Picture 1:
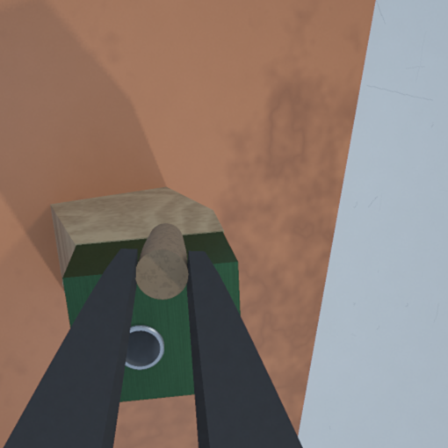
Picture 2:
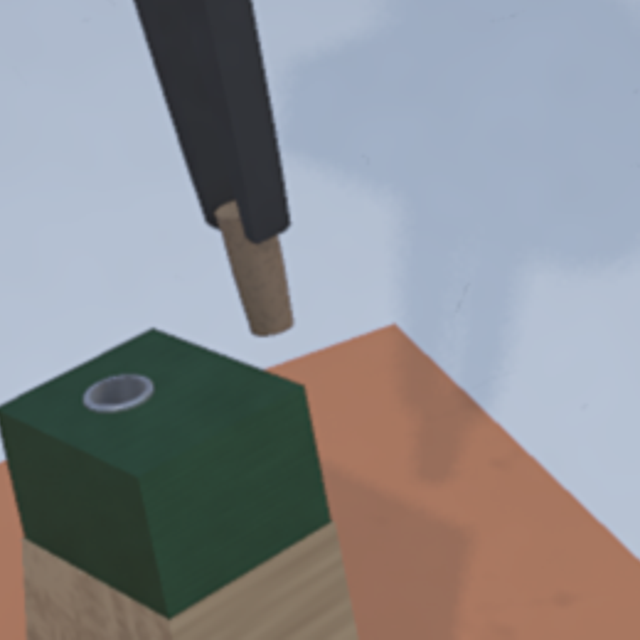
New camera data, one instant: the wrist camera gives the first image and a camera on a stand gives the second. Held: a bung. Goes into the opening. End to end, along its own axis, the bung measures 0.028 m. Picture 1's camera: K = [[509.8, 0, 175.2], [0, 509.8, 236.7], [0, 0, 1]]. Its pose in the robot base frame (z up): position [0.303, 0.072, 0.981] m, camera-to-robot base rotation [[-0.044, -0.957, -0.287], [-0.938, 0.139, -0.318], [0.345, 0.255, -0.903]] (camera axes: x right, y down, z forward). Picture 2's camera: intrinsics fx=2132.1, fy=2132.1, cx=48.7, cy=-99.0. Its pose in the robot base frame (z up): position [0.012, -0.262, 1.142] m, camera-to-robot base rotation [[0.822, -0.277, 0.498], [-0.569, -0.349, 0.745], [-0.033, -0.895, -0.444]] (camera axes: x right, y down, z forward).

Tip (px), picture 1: (165, 239)
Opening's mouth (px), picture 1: (140, 348)
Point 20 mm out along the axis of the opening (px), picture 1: (139, 385)
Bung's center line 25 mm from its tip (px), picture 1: (162, 270)
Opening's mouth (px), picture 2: (117, 391)
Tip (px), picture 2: (272, 327)
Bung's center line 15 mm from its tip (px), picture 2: (257, 264)
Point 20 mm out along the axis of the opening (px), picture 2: (99, 306)
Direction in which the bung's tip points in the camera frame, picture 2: [0.24, 0.96, 0.15]
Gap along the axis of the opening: 2.4 mm
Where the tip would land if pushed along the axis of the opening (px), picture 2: (274, 337)
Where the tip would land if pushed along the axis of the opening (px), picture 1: (165, 237)
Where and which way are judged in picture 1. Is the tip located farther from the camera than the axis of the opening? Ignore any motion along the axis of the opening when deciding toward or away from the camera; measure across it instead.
No
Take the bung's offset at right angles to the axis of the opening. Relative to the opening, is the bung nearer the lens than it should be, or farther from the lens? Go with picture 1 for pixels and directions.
Nearer
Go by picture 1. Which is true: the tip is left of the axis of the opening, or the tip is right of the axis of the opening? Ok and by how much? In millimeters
Right, 9.0 mm
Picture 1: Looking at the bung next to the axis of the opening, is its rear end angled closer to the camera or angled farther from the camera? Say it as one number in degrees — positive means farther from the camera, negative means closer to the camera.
-0.3
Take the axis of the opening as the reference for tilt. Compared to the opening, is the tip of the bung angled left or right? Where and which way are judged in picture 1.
Right.
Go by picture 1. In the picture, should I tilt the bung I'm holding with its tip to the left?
Yes
